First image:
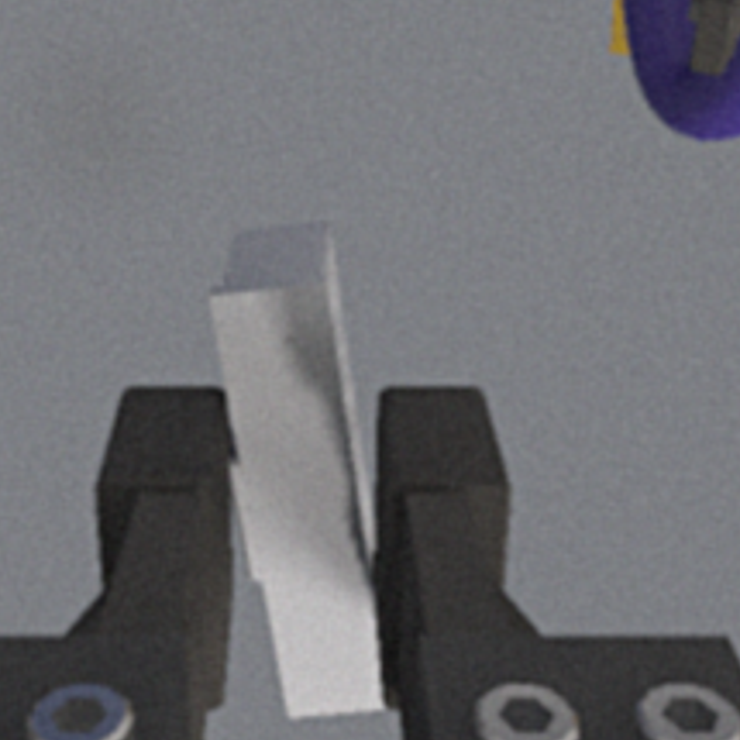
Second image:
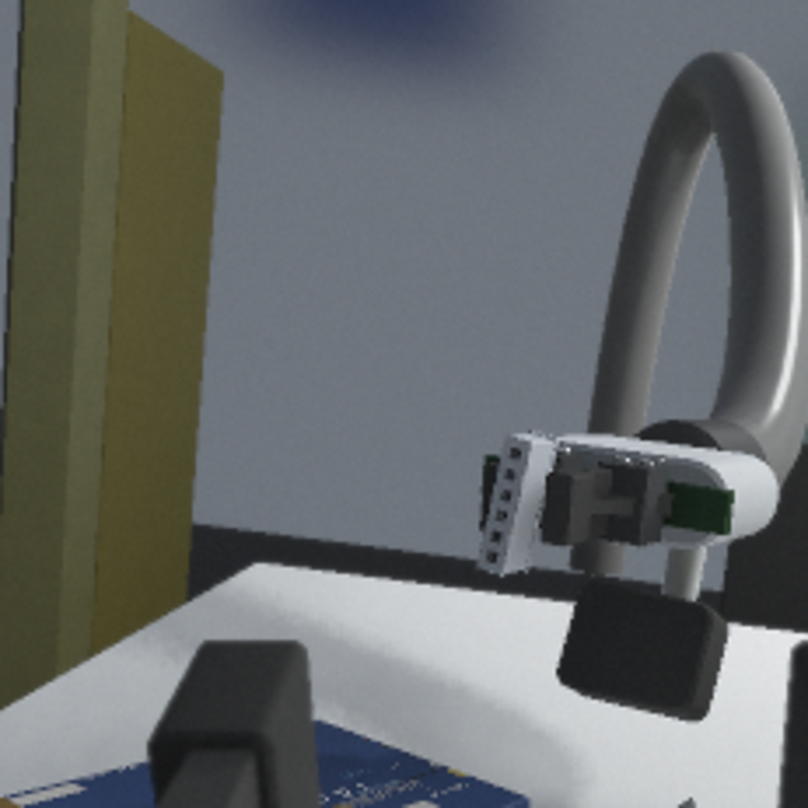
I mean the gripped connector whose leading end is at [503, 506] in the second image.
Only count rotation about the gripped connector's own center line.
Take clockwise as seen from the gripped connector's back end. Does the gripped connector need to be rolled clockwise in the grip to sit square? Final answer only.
Yes
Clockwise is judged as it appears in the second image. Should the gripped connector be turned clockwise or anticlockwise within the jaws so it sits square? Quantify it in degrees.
Anticlockwise, 8°
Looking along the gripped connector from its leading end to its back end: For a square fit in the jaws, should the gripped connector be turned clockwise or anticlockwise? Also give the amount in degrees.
Anticlockwise, 8°
